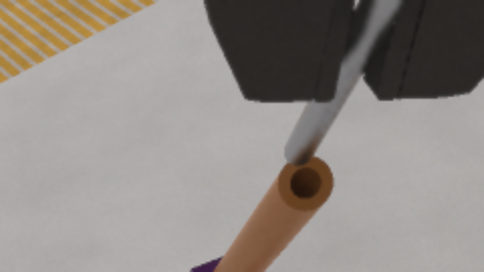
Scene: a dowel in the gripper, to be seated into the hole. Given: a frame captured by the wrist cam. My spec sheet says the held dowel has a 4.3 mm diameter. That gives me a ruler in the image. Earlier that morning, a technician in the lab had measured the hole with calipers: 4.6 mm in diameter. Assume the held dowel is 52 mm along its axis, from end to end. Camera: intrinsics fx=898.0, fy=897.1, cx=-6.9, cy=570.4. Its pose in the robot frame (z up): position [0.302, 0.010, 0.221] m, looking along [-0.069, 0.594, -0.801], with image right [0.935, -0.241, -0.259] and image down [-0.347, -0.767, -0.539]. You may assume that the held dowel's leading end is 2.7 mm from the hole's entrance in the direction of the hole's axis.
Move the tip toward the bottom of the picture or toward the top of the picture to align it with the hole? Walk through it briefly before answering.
Tip at [299, 150], hole at [305, 183]
Gap along the axis ≈ 2.7 mm
Pushed straight in, it lands at [293, 158]
Its miss has a component of 24.8 px toward the top of the picture
Scale that way ≈ 6.93 px/mm
Offset = 24.8 / 6.93 = 3.6 mm
Answer: down
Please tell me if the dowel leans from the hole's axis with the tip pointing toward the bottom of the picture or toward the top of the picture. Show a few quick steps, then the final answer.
Tip at [299, 150]
30 mm back along its center line: [357, 46]
If it were straight, that would be at [376, 38]
The difference has a component of 7.7 px toward the bottom of the picture
At about 9.26 px/mm, that's 7.7 / 9.26 = 0.8 mm
Its back end leans asin(0.8 / 30) = 2° that way, so its tip points toward the top of the picture
Answer: up
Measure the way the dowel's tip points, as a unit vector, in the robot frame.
[0.07, 0.62, -0.78]
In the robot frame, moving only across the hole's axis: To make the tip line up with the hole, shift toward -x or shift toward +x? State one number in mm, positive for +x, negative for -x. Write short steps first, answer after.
Move to the right ≈ 1.8 mm, along [0.94, -0.28, -0.22]
Move toward the bottom of the picture ≈ 3.6 mm, along [-0.35, -0.74, -0.58]
x: 1.8 × 0.94 + 3.6 × -0.35 = 0.4 mm
Answer: +0.4
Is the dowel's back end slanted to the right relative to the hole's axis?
no
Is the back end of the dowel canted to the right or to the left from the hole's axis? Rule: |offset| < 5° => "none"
none
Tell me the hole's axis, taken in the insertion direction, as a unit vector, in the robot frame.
[0.00, 0.62, -0.79]
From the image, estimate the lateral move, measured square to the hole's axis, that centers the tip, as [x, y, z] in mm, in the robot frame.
[0.4, -3.1, -2.5]
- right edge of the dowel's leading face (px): [314, 150]
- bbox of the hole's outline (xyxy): [289, 167, 321, 198]
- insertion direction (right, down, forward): [0.05, -0.05, 1.00]
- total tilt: 4°
